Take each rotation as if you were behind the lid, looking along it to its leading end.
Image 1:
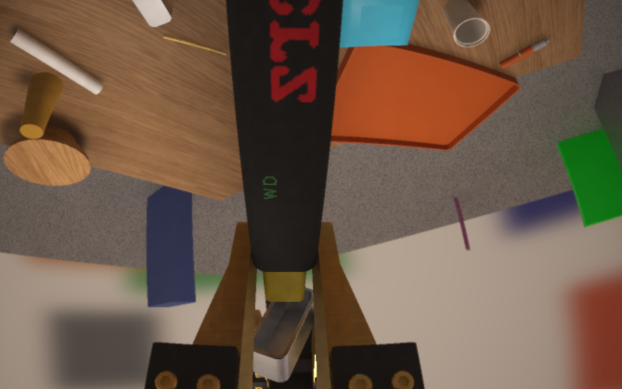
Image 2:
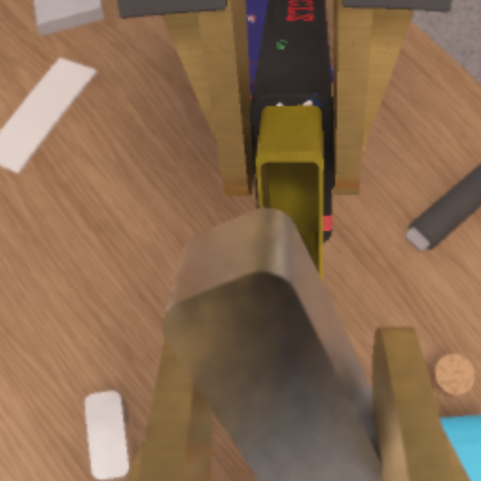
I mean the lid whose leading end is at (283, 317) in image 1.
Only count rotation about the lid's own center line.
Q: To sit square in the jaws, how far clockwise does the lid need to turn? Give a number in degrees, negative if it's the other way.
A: 22
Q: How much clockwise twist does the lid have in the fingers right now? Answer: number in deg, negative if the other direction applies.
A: -22
